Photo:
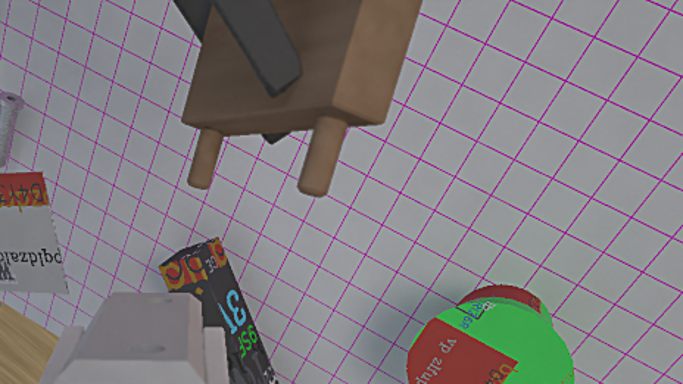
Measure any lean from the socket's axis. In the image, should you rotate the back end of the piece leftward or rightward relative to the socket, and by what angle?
Leftward, 15°
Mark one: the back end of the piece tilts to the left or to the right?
right
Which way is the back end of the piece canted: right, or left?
It's canted right.
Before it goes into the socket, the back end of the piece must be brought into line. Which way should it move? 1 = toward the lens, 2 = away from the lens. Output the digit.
1
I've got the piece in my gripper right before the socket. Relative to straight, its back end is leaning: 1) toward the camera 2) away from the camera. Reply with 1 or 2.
2
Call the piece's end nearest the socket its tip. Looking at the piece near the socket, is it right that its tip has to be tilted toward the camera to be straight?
No
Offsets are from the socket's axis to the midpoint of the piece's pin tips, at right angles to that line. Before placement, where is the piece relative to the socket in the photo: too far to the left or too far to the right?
It's too far to the right.
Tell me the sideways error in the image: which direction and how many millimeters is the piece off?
Right, 15 mm
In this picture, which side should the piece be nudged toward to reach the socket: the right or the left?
It should be nudged toward the left.
